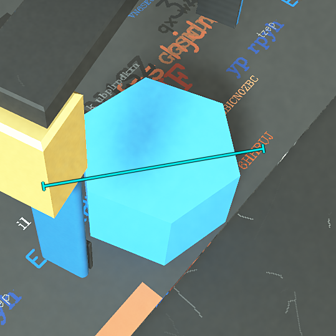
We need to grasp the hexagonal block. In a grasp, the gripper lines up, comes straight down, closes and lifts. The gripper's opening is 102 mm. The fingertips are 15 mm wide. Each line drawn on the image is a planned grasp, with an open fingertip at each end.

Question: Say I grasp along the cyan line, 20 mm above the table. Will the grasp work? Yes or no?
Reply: Yes
